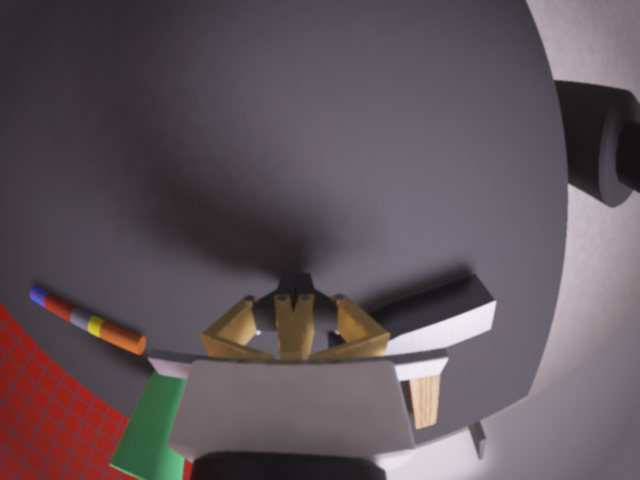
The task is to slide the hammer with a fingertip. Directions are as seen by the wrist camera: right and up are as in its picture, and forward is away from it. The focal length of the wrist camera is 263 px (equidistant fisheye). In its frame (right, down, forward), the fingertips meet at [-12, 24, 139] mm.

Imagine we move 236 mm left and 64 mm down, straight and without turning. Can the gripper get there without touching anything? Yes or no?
Yes

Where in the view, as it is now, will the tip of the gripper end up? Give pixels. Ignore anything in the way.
[50, 334]
